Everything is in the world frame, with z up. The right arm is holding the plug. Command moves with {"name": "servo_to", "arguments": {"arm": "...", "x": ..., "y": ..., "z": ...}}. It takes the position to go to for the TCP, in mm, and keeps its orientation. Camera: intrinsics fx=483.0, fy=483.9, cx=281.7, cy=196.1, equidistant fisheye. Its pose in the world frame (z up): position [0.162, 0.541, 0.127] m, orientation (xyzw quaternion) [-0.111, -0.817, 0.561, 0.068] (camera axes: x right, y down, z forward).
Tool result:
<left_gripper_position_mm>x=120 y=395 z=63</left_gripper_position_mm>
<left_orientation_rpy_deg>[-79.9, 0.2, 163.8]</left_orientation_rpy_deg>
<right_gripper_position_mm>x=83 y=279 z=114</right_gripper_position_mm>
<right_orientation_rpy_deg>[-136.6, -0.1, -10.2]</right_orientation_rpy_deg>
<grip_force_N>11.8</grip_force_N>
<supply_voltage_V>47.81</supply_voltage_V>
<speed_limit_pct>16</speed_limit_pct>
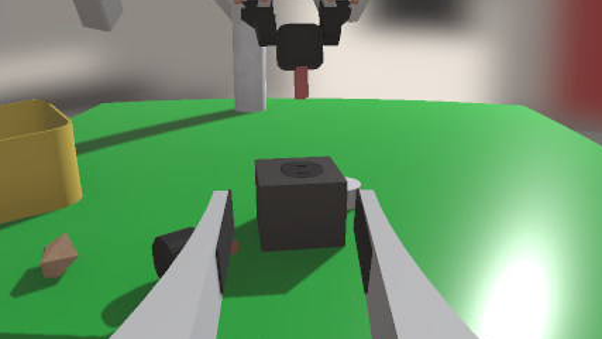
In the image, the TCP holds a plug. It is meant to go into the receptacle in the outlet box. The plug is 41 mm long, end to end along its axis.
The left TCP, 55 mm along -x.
{"name": "servo_to", "arguments": {"arm": "left", "x": 65, "y": 395, "z": 63}}
